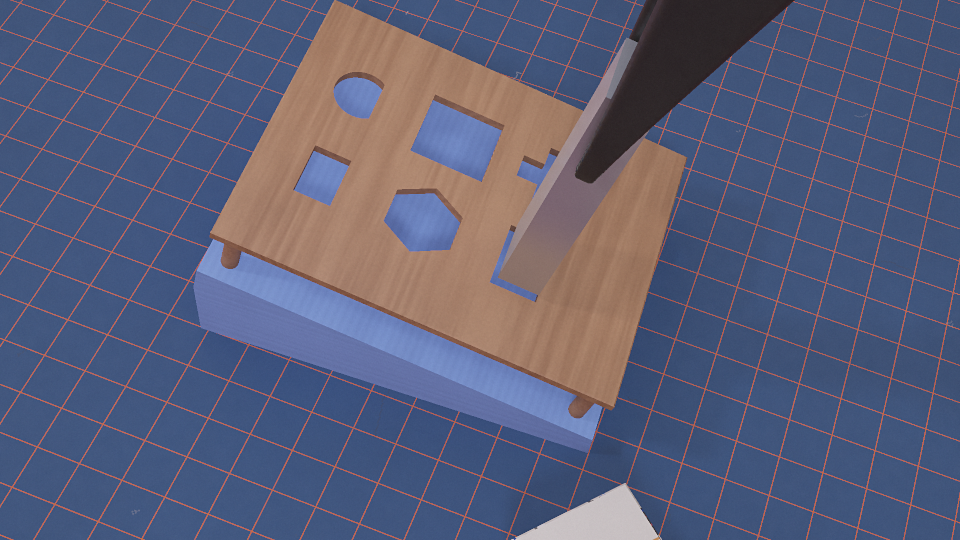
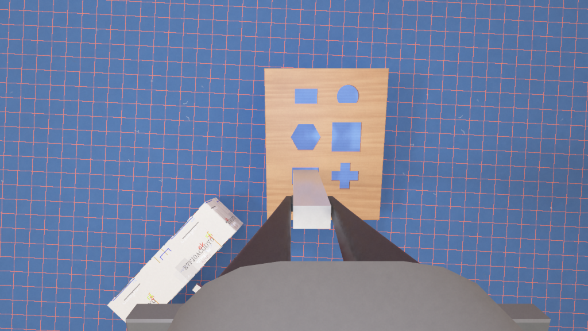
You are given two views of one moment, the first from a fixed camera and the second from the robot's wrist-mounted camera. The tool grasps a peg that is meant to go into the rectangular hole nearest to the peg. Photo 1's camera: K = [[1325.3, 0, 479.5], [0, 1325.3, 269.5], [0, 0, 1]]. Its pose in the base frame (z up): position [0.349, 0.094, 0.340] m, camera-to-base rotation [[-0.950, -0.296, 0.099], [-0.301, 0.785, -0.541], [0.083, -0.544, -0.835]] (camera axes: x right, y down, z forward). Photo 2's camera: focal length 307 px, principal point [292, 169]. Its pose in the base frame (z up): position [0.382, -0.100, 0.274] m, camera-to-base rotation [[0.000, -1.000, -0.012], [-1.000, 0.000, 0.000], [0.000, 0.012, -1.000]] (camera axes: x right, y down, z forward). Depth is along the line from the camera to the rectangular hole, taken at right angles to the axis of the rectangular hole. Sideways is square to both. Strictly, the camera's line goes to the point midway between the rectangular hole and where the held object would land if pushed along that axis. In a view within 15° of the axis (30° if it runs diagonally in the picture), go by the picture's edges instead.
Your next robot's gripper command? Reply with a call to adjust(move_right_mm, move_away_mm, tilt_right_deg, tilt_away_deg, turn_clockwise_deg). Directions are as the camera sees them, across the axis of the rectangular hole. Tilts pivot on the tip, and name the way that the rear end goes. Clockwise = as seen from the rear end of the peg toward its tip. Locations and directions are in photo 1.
adjust(-0.5, 0.2, 0, 0, 0)
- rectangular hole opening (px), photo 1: [523, 263]
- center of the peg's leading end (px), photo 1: [527, 259]
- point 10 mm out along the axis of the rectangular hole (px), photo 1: [534, 245]
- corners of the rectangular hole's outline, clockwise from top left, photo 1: [511, 224], [556, 244], [535, 302], [489, 282]
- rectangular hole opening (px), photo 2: [305, 176]
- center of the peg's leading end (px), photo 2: [305, 177]
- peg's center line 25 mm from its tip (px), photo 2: [306, 186]
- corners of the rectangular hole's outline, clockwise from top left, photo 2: [292, 167], [318, 167], [318, 184], [292, 184]
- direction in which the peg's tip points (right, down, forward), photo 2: [0.00, -0.21, 0.98]
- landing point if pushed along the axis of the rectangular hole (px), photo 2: [305, 176]
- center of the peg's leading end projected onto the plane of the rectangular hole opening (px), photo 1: [524, 264]
